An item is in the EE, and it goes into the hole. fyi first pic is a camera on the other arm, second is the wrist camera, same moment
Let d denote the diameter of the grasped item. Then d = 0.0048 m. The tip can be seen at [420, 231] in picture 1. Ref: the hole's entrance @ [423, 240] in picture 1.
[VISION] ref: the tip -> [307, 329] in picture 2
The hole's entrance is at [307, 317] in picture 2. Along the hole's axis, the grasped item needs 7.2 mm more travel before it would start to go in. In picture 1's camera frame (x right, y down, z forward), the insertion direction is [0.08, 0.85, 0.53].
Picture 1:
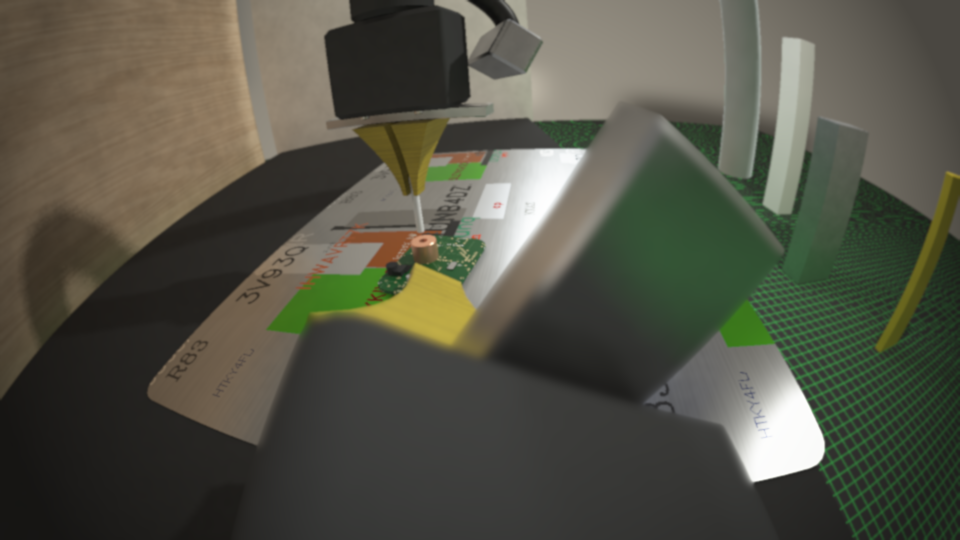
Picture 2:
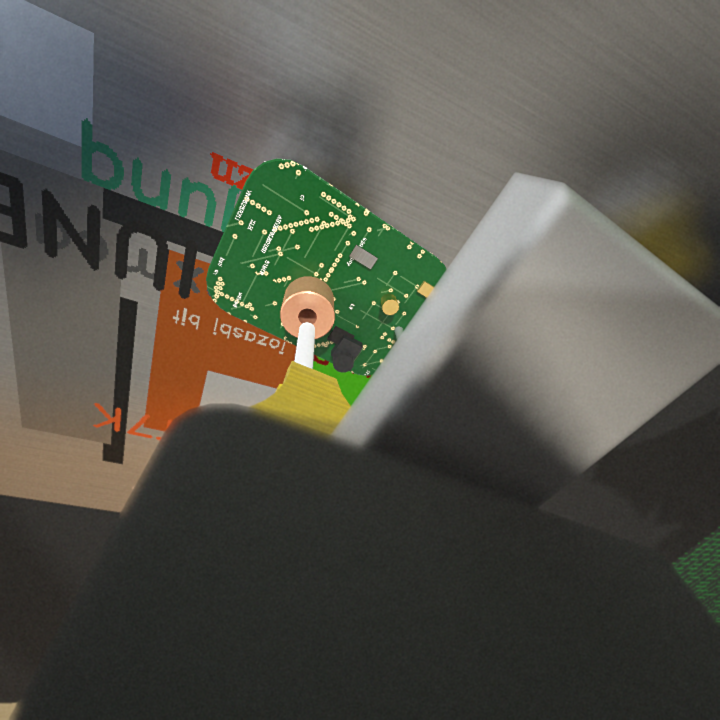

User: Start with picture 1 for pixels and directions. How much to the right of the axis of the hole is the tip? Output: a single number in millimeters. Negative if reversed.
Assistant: -1
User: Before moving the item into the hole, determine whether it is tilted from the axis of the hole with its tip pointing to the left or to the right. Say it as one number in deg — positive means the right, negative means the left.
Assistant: -1
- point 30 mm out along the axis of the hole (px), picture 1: [416, 198]
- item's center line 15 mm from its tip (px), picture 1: [417, 210]
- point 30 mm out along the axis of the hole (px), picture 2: [302, 371]
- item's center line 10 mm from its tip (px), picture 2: [305, 346]
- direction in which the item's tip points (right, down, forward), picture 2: [-0.07, -0.54, 0.84]
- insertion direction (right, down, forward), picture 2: [-0.08, -0.55, 0.83]
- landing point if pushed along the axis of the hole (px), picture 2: [308, 318]
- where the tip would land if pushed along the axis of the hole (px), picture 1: [422, 240]
